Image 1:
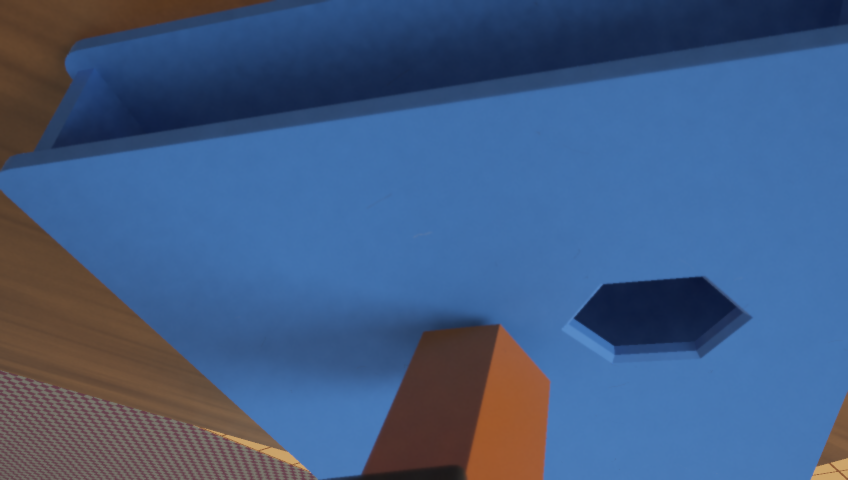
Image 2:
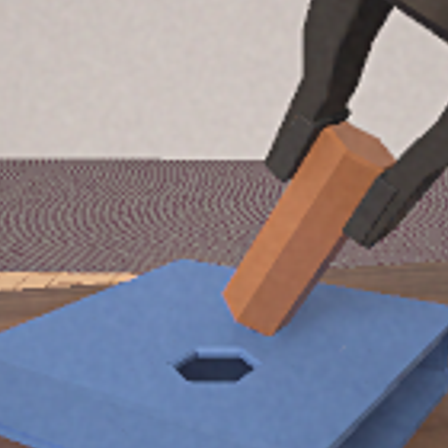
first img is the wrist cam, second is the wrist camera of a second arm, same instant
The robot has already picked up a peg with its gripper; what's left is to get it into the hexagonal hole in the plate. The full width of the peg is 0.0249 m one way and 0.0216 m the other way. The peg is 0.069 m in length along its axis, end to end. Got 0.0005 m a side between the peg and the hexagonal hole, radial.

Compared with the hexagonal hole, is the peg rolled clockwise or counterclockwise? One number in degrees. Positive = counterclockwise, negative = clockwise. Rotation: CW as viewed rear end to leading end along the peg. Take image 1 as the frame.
1
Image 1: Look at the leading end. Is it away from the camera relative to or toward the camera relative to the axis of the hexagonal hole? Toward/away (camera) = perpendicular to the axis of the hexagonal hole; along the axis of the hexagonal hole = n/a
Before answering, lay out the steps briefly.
Image 1: leading end at [474, 383], hexagonal hole at [653, 323]
Image 2: leading end at [254, 311], hexagonal hole at [215, 363]
Let g be the gap along the axis, d the offset away from image 1's camera, and s the offset to the right in image 1
s ≈ -28.5 mm
In image 1 it looks 7.2 mm out along the axis: 0.87 g + 0.5 d + 0.07 s = 7.2
In image 2 it looks 13.4 mm across the axis (right is positive): -0.76 d - 0.66 s = 13.4
Solving: g = 6.5 mm, d = 7.1 mm
Answer: Away
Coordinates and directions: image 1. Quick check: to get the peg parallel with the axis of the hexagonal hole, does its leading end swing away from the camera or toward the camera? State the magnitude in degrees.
Toward, 33°
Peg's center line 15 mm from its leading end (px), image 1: [460, 437]
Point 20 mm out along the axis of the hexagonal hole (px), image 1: [669, 449]
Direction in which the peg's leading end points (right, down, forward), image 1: [0.20, -0.34, 0.92]
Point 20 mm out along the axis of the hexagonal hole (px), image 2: [213, 300]
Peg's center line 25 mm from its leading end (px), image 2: [289, 256]
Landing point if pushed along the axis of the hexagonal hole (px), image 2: [254, 329]
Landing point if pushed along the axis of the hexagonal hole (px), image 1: [476, 347]
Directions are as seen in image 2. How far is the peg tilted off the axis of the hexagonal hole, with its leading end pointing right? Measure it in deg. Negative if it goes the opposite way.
-27
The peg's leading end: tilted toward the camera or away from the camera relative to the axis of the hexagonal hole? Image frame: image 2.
Away
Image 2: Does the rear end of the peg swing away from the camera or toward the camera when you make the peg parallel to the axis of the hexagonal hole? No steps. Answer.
Away
